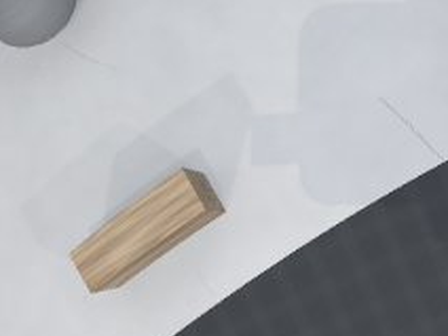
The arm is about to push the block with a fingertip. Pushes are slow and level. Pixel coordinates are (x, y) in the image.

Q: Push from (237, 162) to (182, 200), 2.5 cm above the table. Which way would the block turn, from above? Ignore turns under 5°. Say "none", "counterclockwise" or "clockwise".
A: none
